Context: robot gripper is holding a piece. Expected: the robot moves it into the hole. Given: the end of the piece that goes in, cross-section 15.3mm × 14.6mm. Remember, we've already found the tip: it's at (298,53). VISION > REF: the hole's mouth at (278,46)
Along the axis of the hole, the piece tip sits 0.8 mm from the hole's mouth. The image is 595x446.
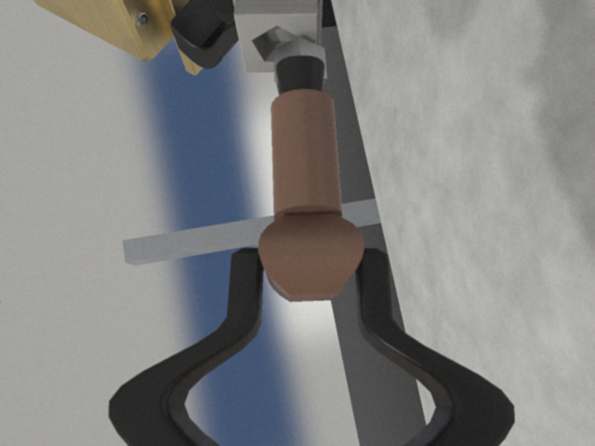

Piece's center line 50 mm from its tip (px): (306,209)
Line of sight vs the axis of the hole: 47.7°
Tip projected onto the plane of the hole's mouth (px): (299,51)
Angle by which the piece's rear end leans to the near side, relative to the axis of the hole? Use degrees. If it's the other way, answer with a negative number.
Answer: -3.8
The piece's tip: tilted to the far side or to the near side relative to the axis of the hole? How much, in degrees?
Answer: Near side, 3.8°
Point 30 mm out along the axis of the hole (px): (275,132)
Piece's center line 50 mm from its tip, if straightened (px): (296,205)
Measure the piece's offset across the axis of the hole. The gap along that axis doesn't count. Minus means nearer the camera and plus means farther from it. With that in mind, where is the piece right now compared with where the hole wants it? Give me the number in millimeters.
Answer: +1.8 mm
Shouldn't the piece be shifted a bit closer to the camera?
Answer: Yes
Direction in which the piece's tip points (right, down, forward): [-0.04, -0.95, 0.30]
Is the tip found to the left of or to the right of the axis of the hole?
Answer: Right
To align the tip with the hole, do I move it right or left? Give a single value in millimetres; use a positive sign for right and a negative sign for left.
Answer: -6.2
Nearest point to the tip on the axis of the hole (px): (278,48)
